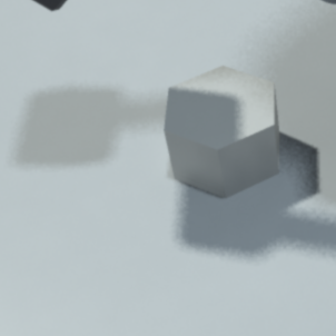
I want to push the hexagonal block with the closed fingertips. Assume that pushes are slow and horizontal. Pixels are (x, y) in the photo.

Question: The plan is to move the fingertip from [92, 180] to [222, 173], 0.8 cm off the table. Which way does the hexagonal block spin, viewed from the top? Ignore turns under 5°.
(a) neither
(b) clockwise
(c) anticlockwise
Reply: c

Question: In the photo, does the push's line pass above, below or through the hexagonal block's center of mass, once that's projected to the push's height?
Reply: Below it

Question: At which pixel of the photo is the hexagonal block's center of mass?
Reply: [224, 130]

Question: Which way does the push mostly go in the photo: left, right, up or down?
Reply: right
